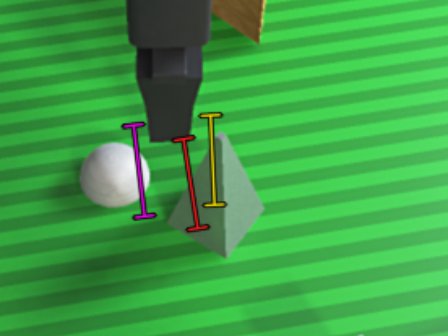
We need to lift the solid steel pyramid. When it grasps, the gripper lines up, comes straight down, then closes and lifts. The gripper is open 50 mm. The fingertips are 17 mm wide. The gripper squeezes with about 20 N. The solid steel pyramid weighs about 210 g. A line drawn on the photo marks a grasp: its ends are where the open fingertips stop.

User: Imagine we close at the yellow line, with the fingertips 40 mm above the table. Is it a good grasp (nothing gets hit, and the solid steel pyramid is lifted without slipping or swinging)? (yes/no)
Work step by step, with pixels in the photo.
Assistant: Open fingertips: (214, 204) and (210, 115)
Way in: clear.
The fingers overlap it by 25 mm from their tips.
Width at the pads: 20 mm
Once gripped, the pads press on it about 20° from head-on.
Weight: about 210 g
Center of mass: (217, 195), 1 mm horizontally from the middle of where it's gripped
The pads can hold that.
Answer: yes
